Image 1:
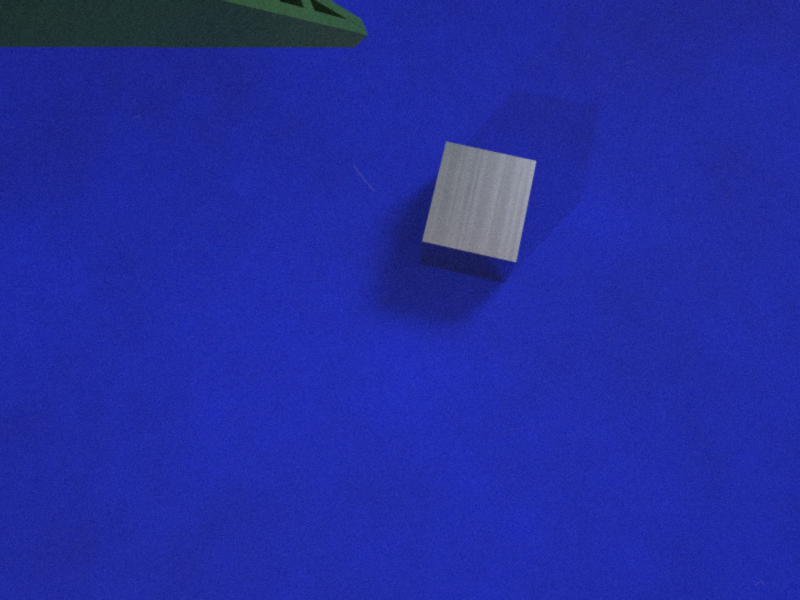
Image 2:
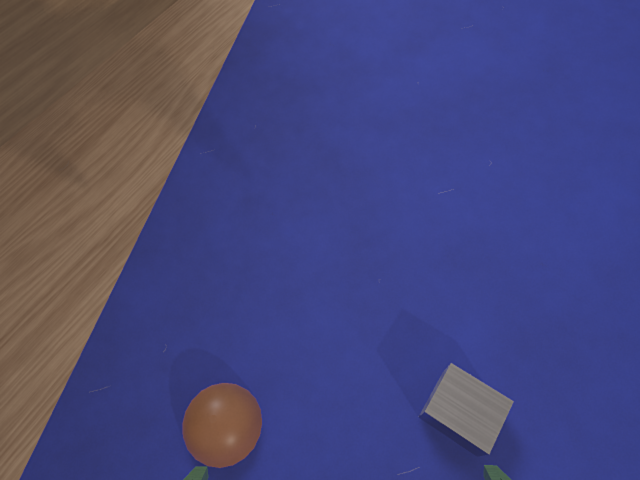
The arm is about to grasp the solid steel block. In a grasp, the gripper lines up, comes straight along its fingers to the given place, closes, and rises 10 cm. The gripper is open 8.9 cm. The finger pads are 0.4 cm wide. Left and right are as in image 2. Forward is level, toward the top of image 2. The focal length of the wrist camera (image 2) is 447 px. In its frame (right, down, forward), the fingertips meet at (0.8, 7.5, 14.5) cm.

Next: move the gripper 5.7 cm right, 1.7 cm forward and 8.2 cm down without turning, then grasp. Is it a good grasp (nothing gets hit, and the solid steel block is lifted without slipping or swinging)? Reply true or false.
false

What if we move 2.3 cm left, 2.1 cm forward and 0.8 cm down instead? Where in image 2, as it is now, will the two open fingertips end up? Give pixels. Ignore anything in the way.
(157, 408) and (401, 406)

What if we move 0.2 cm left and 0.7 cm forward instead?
(203, 448) and (472, 446)

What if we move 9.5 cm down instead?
(257, 475) and (432, 475)
